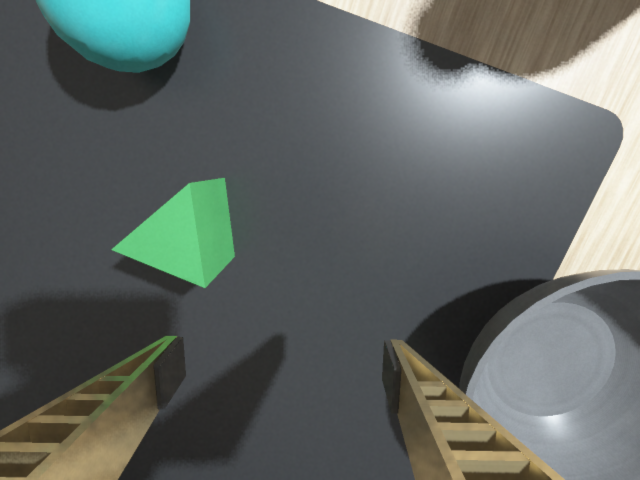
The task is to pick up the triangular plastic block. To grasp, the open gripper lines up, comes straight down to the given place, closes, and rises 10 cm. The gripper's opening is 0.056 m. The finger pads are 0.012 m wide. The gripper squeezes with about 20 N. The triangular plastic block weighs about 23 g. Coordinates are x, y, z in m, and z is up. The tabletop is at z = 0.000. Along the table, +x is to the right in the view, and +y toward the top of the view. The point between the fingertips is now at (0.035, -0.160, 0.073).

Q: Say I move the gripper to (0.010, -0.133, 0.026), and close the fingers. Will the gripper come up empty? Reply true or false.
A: true

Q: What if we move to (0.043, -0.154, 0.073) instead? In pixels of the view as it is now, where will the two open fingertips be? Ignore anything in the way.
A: (212, 335) and (412, 338)

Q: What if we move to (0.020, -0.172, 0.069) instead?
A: (143, 383) and (327, 386)
